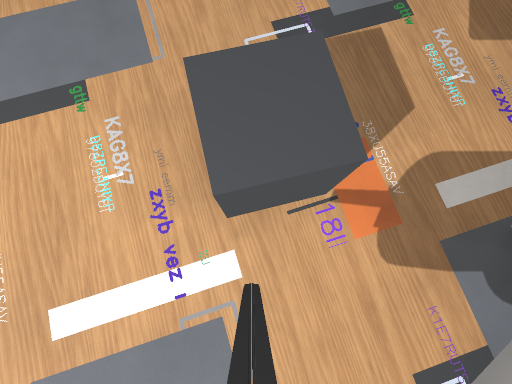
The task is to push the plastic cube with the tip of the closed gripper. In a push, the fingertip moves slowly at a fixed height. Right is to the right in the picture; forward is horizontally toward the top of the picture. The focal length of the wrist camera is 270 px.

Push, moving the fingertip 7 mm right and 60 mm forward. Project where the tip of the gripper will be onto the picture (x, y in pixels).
(268, 140)

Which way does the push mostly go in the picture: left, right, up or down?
up

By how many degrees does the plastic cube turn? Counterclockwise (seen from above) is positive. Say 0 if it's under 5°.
0
